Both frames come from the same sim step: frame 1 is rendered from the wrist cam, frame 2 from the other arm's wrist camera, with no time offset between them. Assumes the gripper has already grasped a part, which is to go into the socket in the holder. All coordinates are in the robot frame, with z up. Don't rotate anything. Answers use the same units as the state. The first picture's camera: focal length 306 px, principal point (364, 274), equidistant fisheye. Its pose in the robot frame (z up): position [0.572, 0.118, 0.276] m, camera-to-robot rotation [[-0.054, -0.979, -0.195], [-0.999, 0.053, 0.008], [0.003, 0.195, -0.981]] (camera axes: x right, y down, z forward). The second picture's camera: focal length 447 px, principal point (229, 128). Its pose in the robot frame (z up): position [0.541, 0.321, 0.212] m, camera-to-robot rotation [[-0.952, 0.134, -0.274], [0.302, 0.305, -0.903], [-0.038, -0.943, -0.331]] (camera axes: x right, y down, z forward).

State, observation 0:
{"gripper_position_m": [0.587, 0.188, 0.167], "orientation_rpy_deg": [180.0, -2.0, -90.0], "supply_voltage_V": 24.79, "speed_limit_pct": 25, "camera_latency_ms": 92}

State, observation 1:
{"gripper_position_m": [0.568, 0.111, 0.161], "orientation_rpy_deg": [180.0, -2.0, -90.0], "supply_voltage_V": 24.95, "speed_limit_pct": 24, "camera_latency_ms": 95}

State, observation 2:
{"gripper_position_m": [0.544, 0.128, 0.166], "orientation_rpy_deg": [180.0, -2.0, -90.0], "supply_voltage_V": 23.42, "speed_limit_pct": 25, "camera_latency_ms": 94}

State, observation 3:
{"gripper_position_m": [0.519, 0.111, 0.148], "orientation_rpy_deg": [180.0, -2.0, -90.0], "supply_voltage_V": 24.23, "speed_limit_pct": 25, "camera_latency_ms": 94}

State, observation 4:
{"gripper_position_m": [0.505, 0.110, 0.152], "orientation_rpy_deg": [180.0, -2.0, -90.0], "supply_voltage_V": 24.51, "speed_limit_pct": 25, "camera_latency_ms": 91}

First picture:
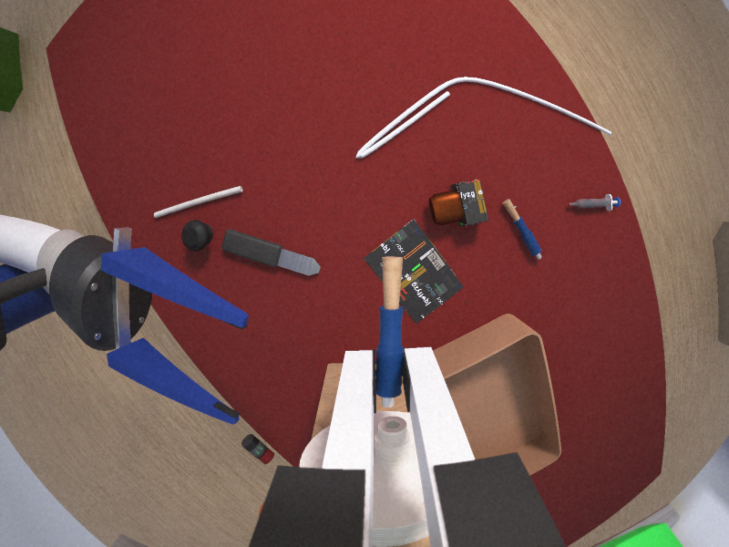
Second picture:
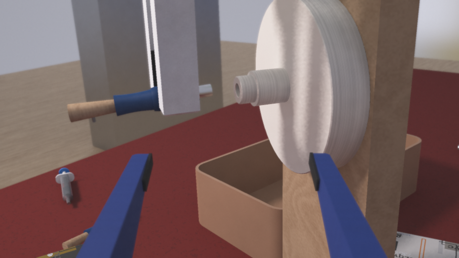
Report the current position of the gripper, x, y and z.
[0.505, 0.110, 0.152]

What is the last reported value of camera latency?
91 ms

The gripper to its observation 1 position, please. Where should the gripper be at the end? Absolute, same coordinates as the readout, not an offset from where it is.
[0.568, 0.111, 0.161]
